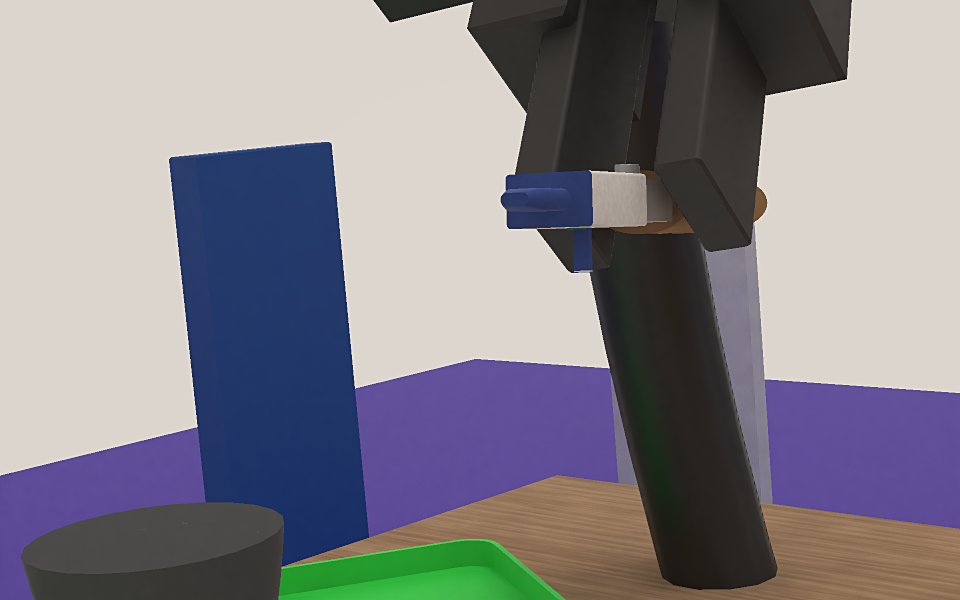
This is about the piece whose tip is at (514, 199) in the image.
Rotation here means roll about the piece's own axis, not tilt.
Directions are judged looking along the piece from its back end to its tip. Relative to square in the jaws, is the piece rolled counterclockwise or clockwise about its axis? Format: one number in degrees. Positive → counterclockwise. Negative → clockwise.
7
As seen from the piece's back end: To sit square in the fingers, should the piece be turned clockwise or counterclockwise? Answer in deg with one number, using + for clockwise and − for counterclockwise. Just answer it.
7
